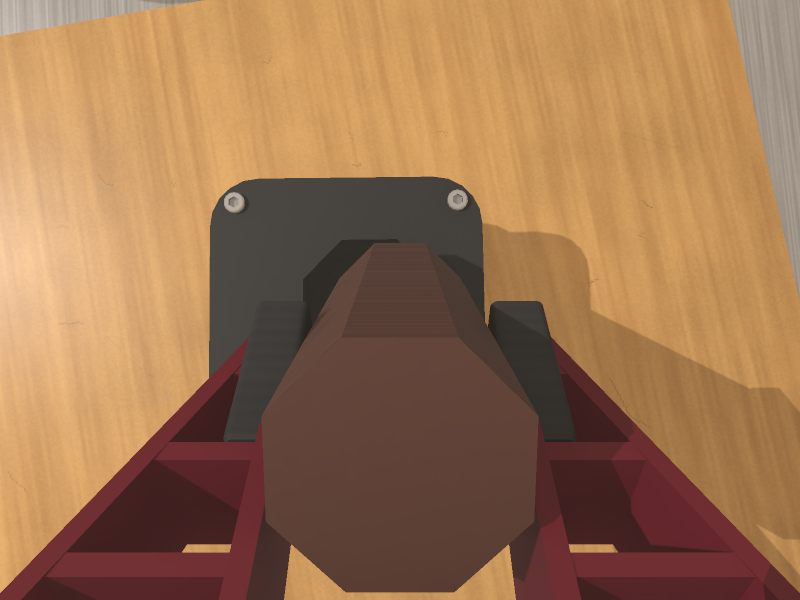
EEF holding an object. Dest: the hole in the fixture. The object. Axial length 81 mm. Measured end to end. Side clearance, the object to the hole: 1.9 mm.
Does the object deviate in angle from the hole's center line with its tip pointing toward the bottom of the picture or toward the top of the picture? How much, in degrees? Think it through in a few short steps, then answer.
Tip at (399, 303)
50 mm back along its center line: (399, 373)
If it were straight, that would be at (406, 277)
The difference has a component of 95.5 px toward the bottom of the picture
At about 7.23 px/mm, that's 95.5 / 7.23 = 13.2 mm
Its back end leans asin(13.2 / 50) = 15° that way, so its tip points toward the top of the picture
So: up, 15°

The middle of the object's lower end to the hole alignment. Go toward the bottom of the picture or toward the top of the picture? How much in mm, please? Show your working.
Tip at (399, 303), hole at (370, 306)
Gap along the axis ≈ 4.8 mm
Pushed straight in, it lands at (399, 304)
Its miss has a component of 1.1 px toward the top of the picture
Scale that way ≈ 4.54 px/mm
Offset = 1.1 / 4.54 = 0.2 mm
So: down, 0.2 mm

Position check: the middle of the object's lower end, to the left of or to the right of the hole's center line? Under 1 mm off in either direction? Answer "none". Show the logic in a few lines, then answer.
Tip at (399, 303), hole at (370, 306)
Gap along the axis ≈ 4.8 mm
Pushed straight in, it lands at (399, 304)
Its miss has a component of 29.2 px to the right
Scale that way ≈ 4.55 px/mm
Offset = 29.2 / 4.55 = 6.4 mm
So: right

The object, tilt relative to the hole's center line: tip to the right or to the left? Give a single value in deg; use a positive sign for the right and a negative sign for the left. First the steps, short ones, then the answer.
Tip at (399, 303)
50 mm back along its center line: (399, 373)
If it were straight, that would be at (406, 277)
The difference has a component of 6.2 px to the left
At about 7.23 px/mm, that's 6.2 / 7.23 = 0.9 mm
Its back end leans asin(0.9 / 50) = 1° that way, so its tip points to the right
So: +1

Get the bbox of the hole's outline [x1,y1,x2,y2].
[302, 239, 437, 373]

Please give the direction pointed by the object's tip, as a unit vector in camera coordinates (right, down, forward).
[0.00, -0.19, 0.98]

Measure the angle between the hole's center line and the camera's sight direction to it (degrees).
4°

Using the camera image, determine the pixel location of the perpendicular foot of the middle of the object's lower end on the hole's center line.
(369, 304)

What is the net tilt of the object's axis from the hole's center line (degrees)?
15°
